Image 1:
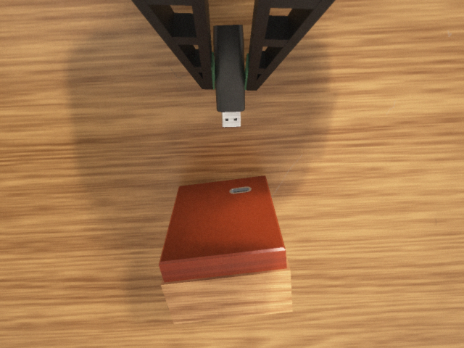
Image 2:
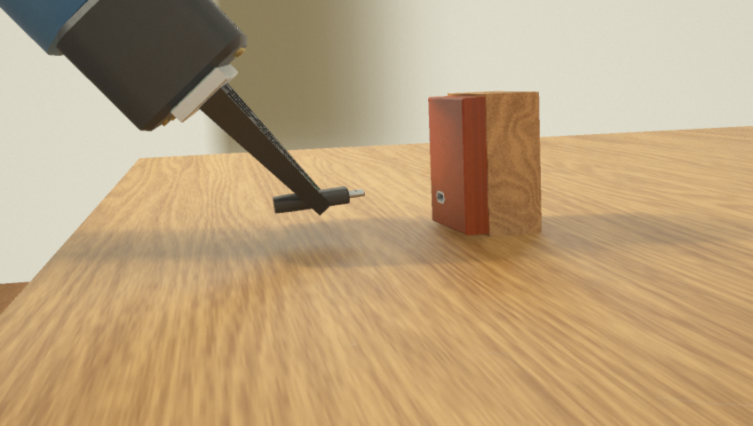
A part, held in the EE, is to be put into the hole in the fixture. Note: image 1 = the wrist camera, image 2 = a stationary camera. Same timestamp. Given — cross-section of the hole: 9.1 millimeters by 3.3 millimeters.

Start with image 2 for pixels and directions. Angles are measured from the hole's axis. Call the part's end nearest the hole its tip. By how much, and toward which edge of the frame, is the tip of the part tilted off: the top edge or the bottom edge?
4° toward the top edge
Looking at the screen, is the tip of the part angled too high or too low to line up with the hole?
Too high
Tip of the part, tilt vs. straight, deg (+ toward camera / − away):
6°
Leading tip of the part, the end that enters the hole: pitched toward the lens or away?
Toward the lens
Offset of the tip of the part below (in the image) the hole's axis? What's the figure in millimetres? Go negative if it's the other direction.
-4.5
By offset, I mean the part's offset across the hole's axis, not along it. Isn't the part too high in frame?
Yes
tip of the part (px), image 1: (231, 126)
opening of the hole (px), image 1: (240, 190)
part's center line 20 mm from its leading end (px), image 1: (229, 78)
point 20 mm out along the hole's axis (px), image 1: (235, 153)
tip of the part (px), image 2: (363, 192)
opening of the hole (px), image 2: (440, 197)
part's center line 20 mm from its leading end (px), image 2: (318, 198)
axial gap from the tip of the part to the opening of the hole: 35.1 mm
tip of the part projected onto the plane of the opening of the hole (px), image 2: (440, 187)
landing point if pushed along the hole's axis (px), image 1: (240, 195)
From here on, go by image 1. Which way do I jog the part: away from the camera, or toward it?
away
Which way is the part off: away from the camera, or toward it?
toward
